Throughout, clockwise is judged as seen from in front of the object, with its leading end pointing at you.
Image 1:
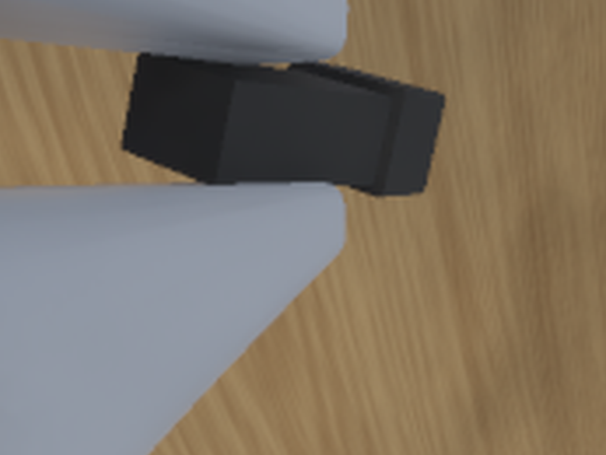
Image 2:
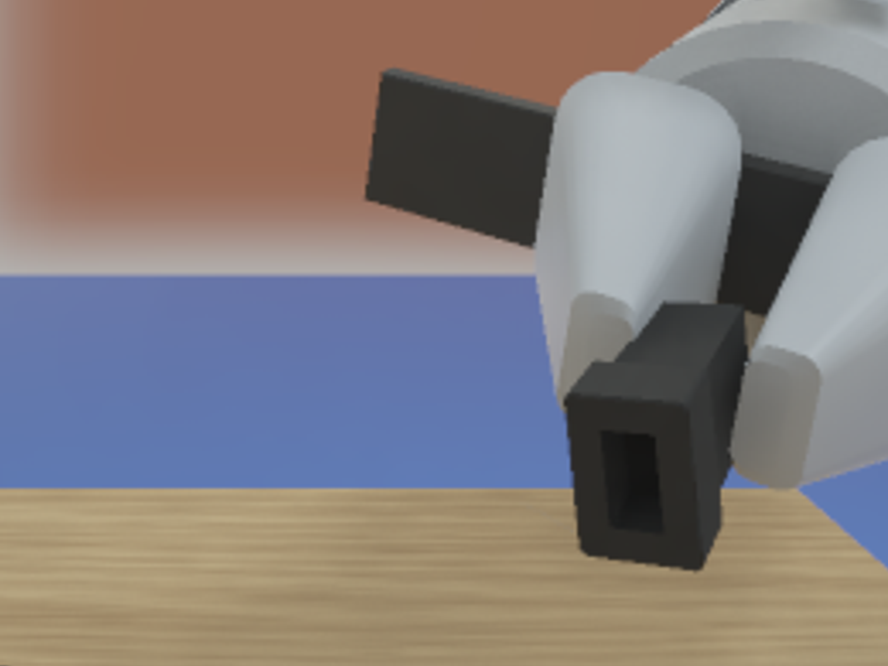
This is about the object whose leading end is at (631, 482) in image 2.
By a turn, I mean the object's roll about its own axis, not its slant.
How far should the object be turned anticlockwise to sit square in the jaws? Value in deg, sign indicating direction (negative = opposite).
-15
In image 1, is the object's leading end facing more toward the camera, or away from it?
away
